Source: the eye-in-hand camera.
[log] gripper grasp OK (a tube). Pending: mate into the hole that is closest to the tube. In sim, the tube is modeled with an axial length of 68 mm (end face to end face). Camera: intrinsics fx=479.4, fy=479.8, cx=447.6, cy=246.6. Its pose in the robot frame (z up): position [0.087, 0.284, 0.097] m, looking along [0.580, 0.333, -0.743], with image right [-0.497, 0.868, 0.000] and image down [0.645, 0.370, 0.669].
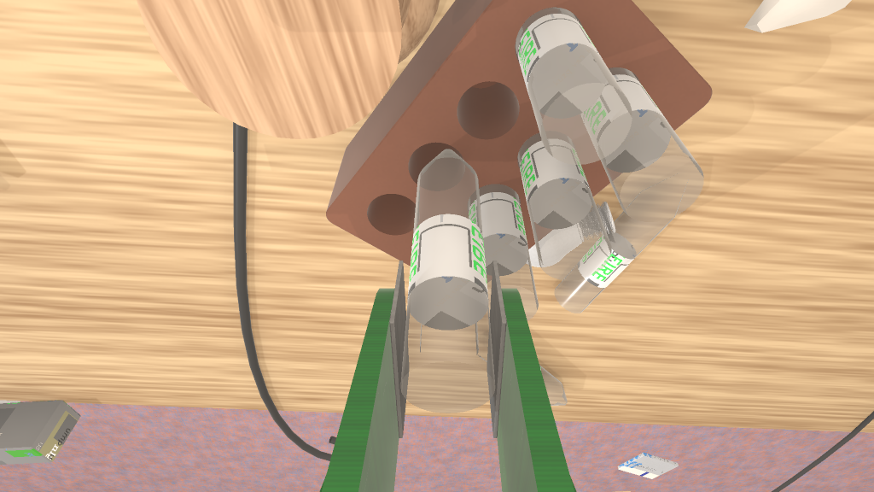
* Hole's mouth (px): (436, 167)
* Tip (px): (448, 155)
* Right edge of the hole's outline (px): (465, 168)
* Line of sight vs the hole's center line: 33°
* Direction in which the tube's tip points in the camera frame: [0.00, -0.67, 0.74]
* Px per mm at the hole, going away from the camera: 3.2
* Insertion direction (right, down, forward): [0.00, -0.67, 0.74]
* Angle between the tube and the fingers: 11°
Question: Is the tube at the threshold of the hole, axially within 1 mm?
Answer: Yes
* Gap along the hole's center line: 0 mm
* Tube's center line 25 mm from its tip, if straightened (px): (448, 214)
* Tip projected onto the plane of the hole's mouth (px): (448, 154)
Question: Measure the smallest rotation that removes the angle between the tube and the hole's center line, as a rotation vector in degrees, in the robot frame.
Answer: [0, 0, 0]
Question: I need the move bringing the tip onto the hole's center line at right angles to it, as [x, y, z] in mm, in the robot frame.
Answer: [4.9, -0.6, 0.0]
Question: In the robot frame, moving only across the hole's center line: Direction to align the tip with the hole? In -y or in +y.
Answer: -y
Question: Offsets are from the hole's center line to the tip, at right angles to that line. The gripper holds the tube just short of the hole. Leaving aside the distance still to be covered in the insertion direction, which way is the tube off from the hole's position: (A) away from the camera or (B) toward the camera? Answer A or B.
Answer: B
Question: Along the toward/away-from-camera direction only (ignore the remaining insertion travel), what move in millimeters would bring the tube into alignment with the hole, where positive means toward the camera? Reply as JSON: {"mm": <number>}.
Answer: {"mm": -4}
